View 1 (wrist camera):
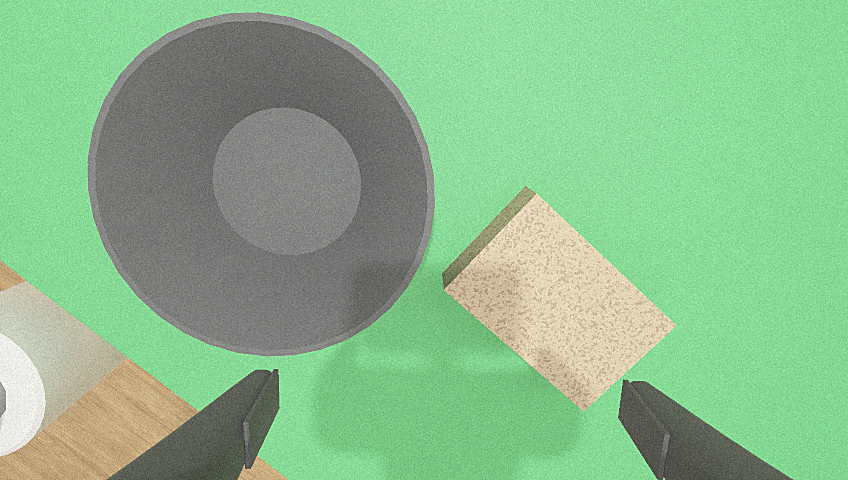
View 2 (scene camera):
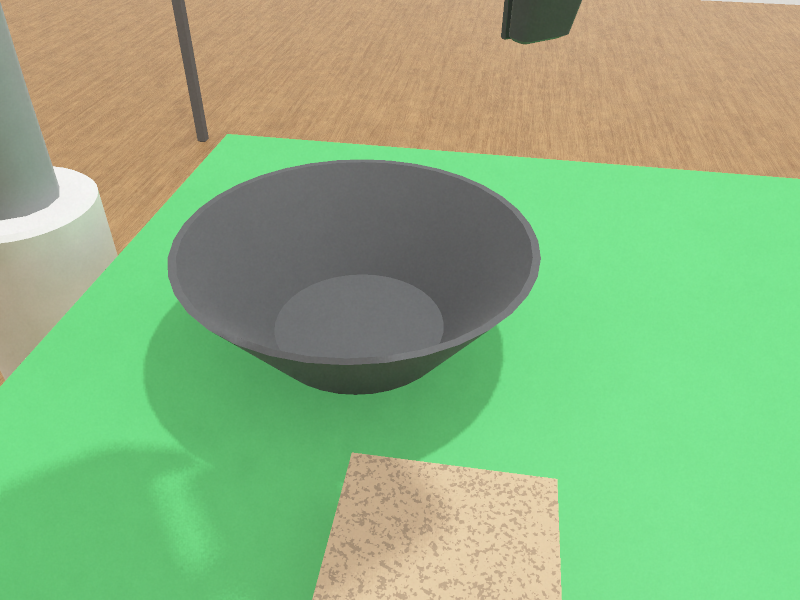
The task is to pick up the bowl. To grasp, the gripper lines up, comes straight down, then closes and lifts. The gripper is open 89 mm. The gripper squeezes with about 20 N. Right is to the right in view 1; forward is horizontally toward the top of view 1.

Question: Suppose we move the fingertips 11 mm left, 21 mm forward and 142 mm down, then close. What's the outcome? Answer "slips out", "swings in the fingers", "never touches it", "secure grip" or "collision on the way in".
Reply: swings in the fingers

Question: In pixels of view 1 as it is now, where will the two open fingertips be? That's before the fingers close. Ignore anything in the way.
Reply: (327, 210) and (502, 216)
